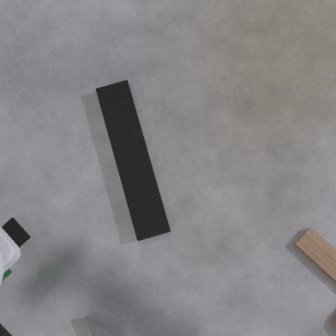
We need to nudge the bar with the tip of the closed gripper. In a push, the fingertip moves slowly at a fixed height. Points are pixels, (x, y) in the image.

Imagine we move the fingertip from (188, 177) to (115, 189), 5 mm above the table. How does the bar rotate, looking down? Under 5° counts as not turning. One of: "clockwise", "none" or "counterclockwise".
clockwise
